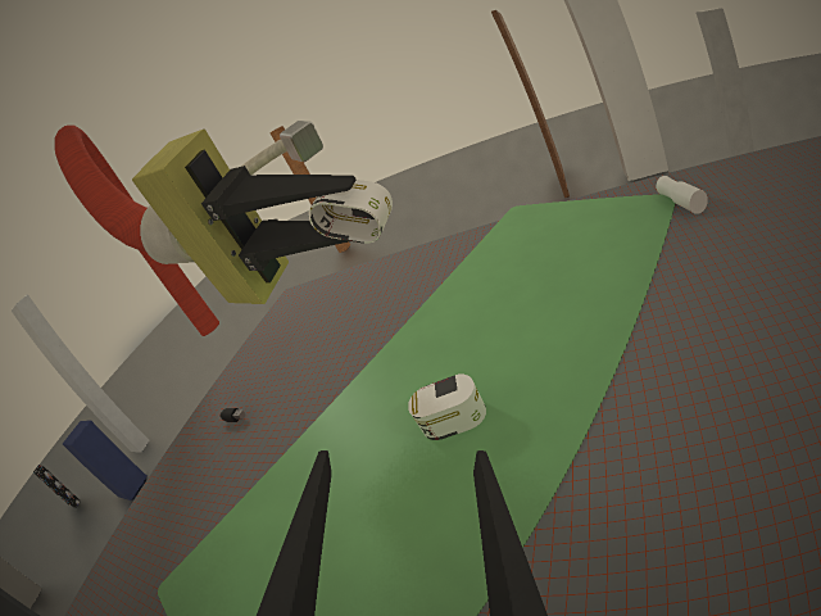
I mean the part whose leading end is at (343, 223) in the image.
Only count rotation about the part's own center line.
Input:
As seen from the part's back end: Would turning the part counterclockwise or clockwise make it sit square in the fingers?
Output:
Clockwise
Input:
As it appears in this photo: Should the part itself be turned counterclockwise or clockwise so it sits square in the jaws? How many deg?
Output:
18 deg counterclockwise
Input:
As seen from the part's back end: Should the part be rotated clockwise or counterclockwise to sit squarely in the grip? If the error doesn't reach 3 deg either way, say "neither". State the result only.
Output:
Clockwise
